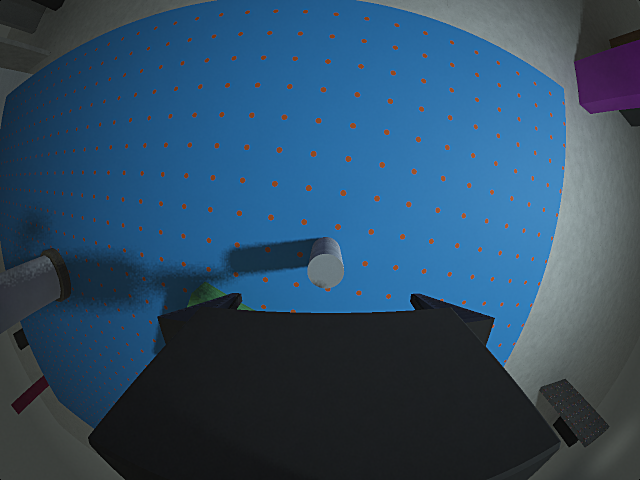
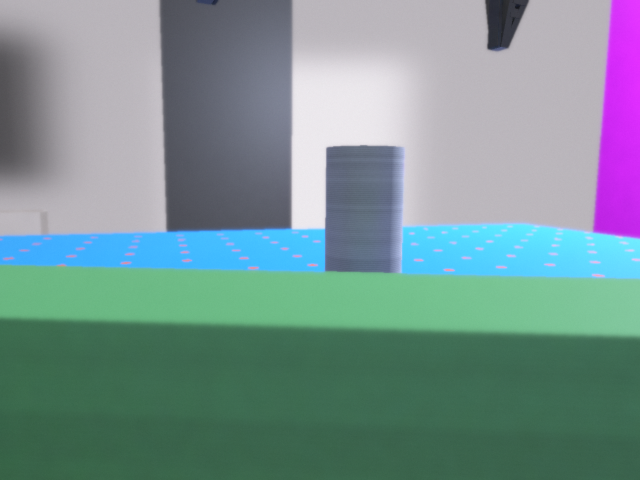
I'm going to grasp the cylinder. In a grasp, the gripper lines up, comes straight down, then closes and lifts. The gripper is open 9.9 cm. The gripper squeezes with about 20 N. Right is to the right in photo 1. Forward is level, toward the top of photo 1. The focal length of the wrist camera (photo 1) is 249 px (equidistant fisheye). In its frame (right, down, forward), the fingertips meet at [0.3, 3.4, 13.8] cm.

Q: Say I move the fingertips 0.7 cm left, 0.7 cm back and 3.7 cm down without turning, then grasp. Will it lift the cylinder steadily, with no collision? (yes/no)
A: no

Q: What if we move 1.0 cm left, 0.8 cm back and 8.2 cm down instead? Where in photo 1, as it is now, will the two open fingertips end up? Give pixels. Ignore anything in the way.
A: [261, 265] and [370, 265]

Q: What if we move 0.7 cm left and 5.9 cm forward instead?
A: [222, 196] and [407, 195]
